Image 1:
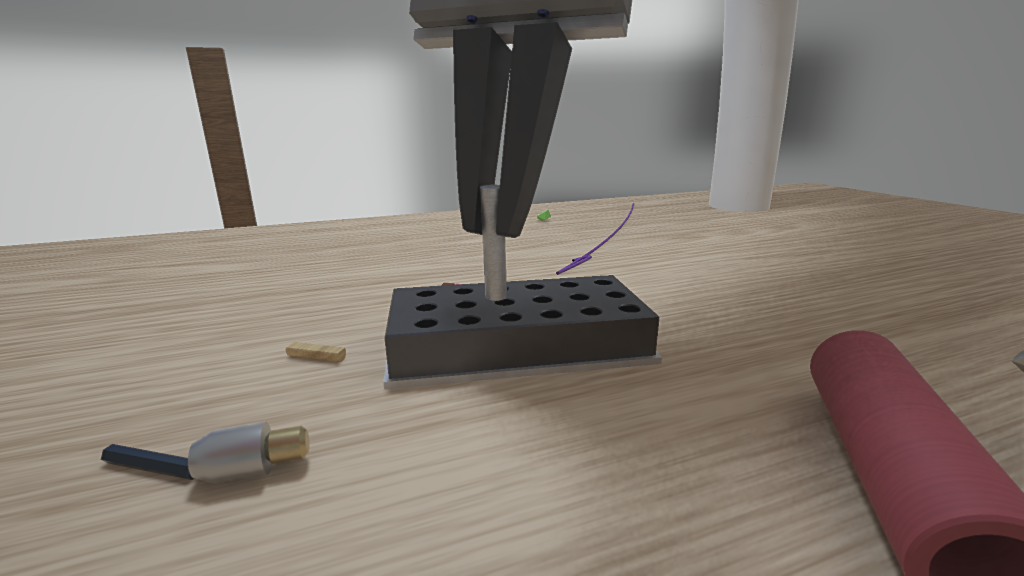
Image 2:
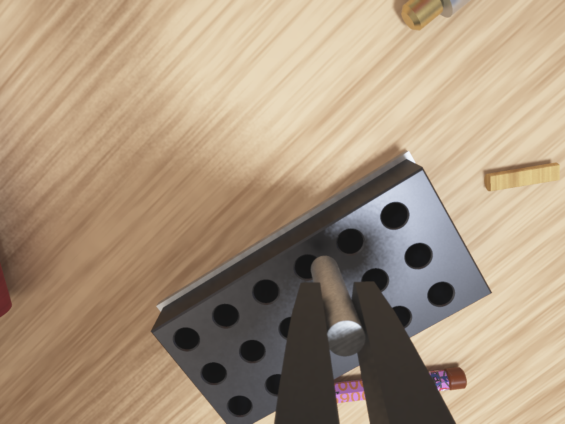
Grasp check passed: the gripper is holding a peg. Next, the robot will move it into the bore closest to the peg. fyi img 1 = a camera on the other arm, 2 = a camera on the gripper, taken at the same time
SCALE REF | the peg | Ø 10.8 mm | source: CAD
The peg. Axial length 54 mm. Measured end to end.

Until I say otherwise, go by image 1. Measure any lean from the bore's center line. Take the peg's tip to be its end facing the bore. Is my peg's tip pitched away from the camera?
Yes.

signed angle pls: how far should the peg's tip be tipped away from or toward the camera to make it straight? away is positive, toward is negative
-2.1°

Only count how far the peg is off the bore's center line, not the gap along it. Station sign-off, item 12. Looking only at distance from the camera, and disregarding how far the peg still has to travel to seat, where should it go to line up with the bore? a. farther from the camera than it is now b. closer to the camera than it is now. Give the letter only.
a

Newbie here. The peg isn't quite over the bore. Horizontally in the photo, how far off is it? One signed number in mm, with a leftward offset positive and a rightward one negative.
+7.2 mm
